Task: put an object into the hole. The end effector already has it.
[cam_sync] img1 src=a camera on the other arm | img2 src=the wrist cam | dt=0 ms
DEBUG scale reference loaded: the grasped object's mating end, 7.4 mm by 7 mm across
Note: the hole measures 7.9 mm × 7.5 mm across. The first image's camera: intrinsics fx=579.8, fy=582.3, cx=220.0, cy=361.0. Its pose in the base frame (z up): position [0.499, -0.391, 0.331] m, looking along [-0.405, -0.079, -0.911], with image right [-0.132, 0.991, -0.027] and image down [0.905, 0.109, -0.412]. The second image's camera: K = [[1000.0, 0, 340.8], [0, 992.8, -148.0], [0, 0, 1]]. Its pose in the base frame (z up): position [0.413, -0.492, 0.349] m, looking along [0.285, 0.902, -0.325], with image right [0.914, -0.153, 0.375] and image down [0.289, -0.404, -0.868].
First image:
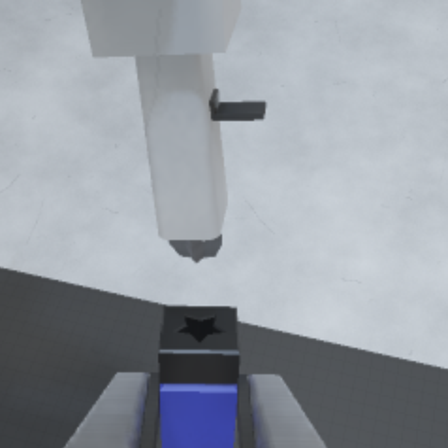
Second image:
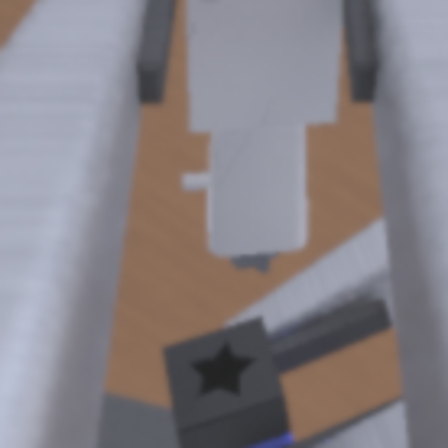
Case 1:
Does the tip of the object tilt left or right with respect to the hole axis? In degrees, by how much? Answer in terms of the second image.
left, 7°
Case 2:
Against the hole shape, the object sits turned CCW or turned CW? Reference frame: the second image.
CW
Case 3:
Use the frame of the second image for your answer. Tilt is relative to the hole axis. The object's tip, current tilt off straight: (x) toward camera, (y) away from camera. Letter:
y
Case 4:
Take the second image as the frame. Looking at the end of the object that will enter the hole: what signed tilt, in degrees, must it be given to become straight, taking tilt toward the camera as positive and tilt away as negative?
6°
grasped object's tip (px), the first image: (198, 253)
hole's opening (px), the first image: (199, 326)
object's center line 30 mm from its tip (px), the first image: (169, 10)
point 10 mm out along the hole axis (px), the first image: (200, 274)
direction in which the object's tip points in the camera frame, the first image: [0.07, 0.71, 0.70]
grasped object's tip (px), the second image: (256, 257)
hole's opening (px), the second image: (221, 370)
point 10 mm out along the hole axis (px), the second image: (209, 314)
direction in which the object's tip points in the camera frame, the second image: [-0.05, 0.87, 0.49]
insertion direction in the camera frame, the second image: [0.09, 0.90, 0.42]
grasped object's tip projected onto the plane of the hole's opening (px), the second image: (272, 355)
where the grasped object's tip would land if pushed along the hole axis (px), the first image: (197, 351)
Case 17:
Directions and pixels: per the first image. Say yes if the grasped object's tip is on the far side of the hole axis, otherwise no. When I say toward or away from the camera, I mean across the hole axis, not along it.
no
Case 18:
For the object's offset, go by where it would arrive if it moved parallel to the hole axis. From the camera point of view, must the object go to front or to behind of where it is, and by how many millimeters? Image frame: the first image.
To behind, 7 mm
